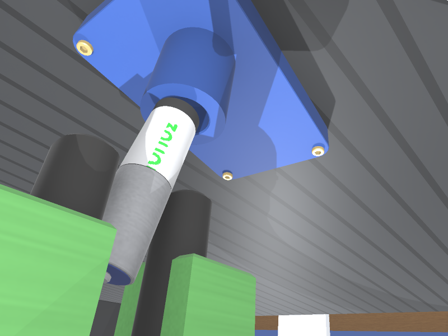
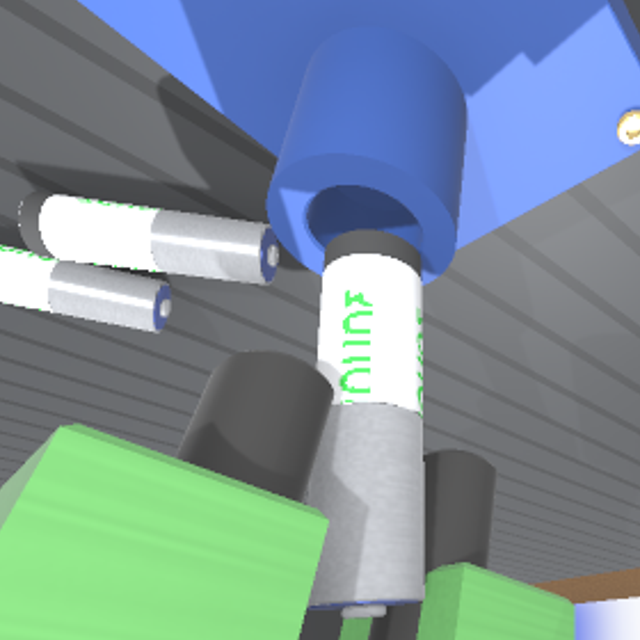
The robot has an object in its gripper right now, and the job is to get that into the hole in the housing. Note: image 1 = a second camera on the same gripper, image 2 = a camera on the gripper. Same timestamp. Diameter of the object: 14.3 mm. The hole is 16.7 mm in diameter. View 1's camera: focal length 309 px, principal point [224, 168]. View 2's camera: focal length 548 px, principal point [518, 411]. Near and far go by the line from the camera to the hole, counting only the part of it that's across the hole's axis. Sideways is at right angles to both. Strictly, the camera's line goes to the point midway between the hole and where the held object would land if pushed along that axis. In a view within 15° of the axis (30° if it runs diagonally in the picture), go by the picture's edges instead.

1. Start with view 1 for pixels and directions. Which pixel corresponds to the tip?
[177, 116]
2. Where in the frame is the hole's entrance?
[182, 117]
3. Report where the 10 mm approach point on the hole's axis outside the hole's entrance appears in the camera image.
[176, 141]
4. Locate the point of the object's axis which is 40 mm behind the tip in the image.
[121, 229]
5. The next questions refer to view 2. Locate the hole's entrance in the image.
[364, 233]
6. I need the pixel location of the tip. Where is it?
[374, 258]
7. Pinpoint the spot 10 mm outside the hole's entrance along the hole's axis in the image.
[354, 285]
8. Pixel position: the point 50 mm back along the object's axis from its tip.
[364, 605]
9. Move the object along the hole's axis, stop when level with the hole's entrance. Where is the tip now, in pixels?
[376, 247]
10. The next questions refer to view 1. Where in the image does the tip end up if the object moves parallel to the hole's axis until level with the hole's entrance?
[178, 110]
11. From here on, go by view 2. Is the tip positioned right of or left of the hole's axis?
Right
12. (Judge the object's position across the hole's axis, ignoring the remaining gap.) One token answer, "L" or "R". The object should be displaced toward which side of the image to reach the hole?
L
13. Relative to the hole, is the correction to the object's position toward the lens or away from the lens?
Toward the lens
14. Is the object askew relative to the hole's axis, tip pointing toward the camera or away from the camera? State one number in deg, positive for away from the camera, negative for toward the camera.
-4
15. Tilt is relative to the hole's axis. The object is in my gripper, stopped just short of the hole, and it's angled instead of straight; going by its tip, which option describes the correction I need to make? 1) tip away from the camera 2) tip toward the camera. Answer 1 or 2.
1
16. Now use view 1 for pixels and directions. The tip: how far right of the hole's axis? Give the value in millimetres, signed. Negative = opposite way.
-2
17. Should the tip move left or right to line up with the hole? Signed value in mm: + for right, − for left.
2
